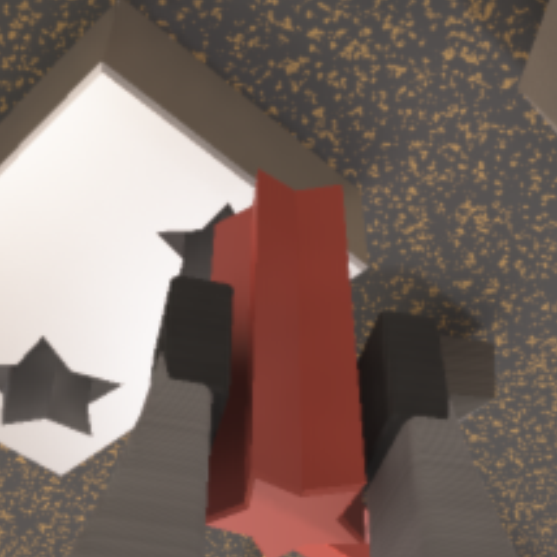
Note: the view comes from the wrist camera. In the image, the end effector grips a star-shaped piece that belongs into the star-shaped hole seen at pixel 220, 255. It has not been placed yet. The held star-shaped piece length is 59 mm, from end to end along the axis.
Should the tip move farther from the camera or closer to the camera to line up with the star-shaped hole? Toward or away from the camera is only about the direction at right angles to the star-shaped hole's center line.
farther

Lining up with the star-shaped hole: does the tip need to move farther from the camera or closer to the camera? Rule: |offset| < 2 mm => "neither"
farther

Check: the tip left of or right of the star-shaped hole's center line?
right

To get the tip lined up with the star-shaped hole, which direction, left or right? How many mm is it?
left, 11.4 mm
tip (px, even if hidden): (285,218)
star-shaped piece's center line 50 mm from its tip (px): (288,464)
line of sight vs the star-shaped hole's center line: 43°
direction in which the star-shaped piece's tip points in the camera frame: [0.00, -0.65, 0.76]

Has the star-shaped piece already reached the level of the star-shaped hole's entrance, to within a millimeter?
no
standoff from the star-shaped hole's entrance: 9.0 mm
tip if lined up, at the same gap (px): (218,289)
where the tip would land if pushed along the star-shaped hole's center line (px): (285,185)
